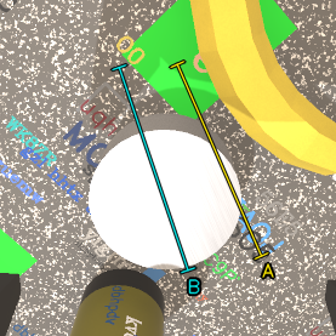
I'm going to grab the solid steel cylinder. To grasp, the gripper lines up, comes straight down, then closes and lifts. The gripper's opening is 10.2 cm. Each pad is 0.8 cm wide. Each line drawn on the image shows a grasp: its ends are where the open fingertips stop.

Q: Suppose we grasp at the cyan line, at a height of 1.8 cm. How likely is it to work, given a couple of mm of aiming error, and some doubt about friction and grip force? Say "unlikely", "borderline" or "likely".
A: likely
